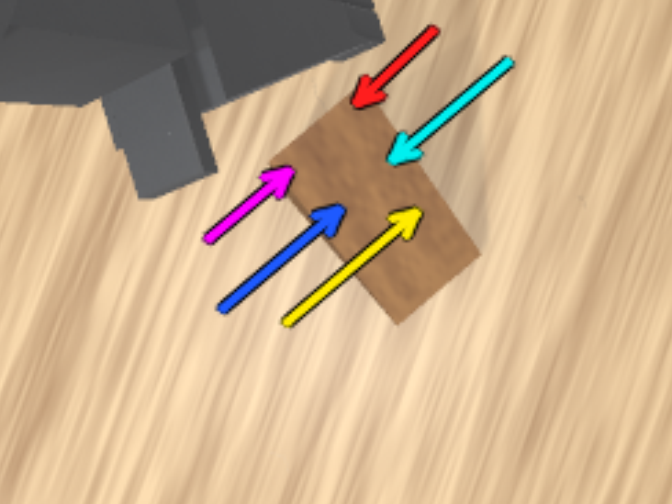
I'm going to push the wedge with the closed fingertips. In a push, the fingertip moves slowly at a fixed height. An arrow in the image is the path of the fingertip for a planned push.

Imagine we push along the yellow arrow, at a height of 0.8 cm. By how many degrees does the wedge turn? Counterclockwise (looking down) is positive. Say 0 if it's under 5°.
52
